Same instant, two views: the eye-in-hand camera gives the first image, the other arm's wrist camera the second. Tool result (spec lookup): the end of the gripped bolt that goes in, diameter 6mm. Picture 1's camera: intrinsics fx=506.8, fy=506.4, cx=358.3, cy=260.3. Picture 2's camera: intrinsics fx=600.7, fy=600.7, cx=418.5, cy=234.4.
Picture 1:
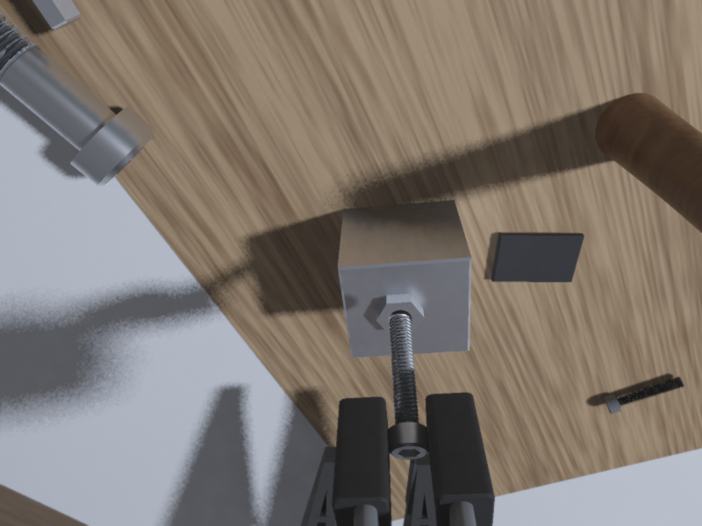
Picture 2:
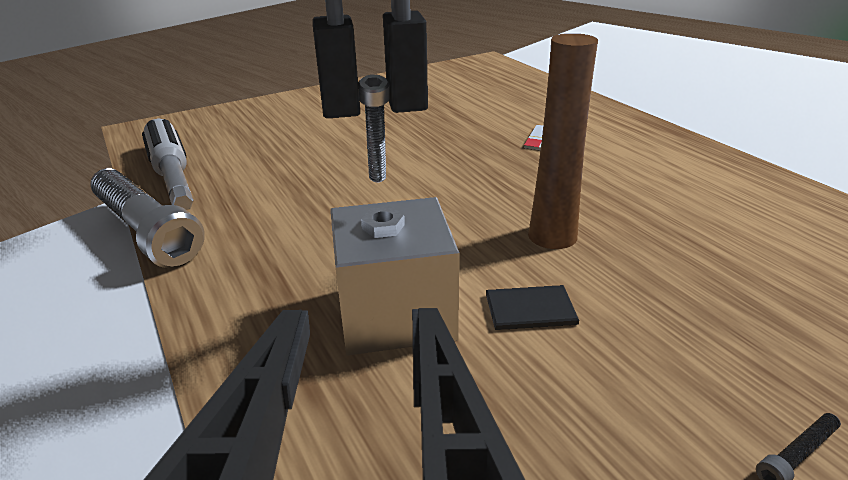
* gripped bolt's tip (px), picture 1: [399, 319]
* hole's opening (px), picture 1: [400, 319]
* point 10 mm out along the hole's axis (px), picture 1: [401, 341]
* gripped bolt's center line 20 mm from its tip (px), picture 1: [404, 384]
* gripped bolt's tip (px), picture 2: [377, 177]
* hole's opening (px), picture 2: [382, 216]
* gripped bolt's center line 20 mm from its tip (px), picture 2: [375, 129]
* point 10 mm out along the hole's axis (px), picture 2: [380, 190]
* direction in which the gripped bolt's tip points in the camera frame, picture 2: [-0.02, 0.68, 0.74]
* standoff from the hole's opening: 10.5 mm
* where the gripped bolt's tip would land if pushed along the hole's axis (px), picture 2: [379, 204]
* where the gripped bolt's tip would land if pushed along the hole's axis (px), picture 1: [398, 296]
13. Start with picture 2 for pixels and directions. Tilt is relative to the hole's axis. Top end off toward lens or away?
toward
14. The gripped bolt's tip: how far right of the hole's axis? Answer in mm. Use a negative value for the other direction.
-0.8
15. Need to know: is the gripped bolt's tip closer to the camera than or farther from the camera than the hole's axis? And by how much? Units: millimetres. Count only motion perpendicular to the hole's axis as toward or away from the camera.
8.7 mm farther
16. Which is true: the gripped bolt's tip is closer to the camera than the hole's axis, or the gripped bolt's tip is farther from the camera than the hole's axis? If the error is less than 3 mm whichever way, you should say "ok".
farther
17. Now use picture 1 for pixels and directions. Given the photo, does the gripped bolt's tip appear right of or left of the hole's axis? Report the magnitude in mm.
0.2 mm left
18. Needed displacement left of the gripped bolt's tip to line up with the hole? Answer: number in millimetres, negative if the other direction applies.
-0.2
